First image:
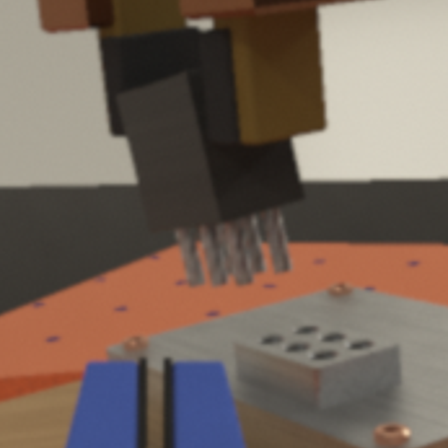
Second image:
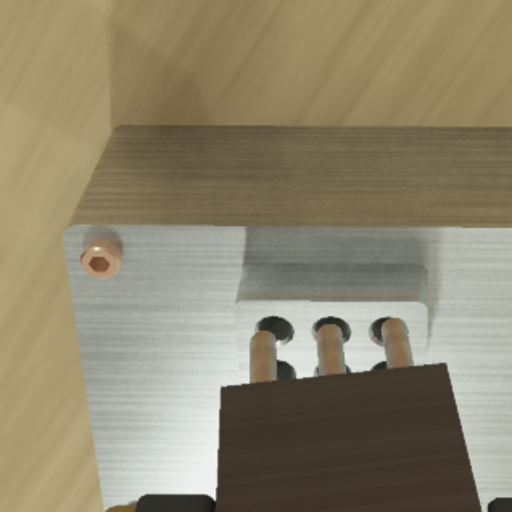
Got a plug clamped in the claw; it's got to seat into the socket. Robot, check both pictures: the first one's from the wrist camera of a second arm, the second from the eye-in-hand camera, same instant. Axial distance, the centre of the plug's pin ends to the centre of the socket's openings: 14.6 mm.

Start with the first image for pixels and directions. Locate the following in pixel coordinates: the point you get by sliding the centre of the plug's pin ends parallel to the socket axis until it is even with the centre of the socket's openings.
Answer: (247, 358)
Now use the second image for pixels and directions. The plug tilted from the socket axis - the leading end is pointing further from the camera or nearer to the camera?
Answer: Further
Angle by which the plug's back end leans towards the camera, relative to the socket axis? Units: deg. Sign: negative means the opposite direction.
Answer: 4
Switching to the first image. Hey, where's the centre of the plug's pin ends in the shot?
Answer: (239, 278)
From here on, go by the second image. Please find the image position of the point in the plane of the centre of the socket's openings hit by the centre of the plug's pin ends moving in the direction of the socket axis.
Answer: (338, 276)
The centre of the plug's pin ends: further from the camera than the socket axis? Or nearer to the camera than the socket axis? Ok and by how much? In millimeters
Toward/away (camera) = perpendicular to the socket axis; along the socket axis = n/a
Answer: 14 mm nearer
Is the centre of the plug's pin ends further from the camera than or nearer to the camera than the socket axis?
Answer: Nearer
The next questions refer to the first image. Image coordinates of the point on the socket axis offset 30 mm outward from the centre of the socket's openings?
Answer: (300, 177)
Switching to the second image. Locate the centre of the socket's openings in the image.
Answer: (332, 353)
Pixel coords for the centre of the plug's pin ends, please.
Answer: (329, 361)
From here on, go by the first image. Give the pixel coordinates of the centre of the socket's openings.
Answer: (313, 342)
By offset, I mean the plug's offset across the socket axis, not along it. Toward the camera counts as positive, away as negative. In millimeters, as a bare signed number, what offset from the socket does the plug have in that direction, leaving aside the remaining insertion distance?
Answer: 7
